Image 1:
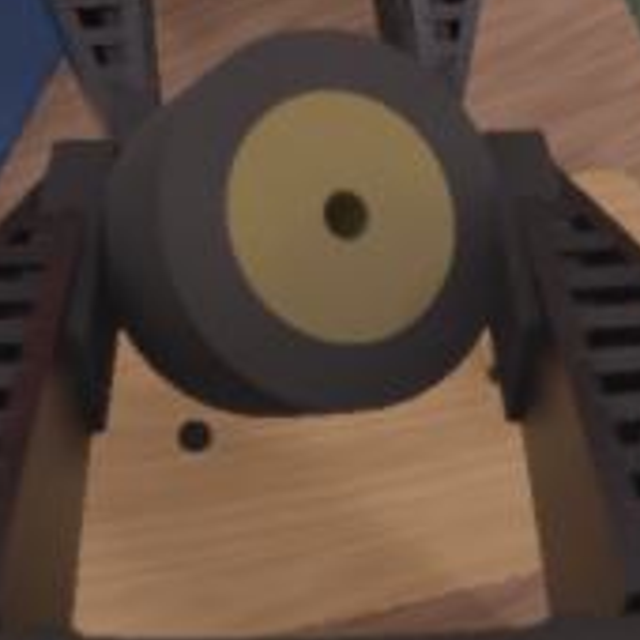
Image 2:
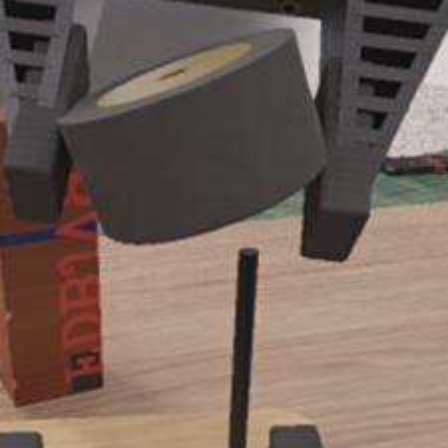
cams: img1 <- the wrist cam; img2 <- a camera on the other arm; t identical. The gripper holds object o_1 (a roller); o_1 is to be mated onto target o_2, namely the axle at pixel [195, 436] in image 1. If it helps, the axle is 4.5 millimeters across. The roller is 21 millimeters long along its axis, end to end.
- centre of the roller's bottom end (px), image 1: (261, 247)
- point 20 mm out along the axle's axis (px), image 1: (198, 435)
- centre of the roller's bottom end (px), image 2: (213, 192)
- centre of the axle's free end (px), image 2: (248, 251)
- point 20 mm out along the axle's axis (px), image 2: (254, 157)
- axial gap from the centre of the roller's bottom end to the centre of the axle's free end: 19.6 mm
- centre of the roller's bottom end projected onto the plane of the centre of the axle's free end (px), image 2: (209, 294)
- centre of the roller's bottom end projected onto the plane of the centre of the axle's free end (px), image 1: (250, 271)
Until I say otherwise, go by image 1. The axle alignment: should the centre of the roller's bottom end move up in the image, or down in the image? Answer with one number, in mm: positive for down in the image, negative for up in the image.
22.3
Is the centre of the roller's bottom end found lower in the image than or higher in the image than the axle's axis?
higher
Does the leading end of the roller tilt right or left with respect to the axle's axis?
left
